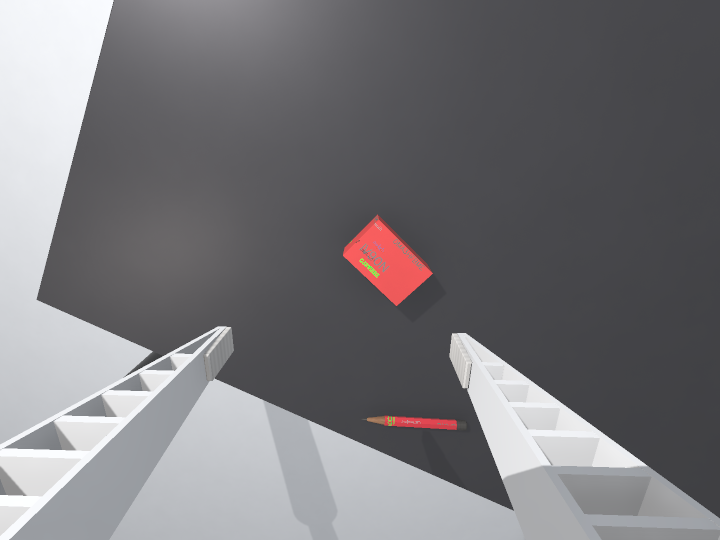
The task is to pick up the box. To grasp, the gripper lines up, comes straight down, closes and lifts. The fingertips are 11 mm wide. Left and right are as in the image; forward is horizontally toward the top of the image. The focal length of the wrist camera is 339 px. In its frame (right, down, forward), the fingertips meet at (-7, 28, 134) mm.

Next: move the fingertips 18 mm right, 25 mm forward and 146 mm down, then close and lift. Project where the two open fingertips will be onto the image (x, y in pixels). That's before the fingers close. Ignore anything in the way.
(321, 218) and (431, 220)

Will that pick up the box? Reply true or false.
false

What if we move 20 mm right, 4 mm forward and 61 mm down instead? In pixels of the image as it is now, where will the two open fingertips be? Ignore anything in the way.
(307, 278) and (460, 282)

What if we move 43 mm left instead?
(126, 337) and (342, 343)

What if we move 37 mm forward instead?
(221, 247) and (458, 252)

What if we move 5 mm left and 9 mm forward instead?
(218, 317) and (439, 323)

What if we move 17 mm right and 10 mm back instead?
(278, 360) and (491, 366)

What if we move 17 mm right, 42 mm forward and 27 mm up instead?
(240, 254) and (544, 261)

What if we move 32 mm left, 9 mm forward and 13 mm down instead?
(167, 305) and (369, 310)

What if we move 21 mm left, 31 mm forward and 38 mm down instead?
(212, 241) and (392, 245)
